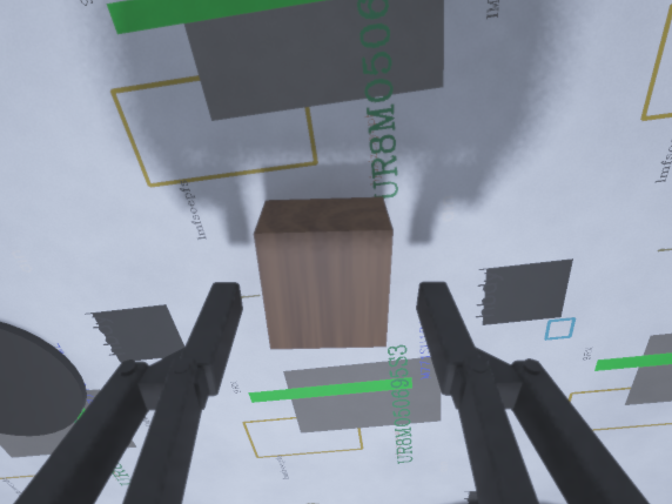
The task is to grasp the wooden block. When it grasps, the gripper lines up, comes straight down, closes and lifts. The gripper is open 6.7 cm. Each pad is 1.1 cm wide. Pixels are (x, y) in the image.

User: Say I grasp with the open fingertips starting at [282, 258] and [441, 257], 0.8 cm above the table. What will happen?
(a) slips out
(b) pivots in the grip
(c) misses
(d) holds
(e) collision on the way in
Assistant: e
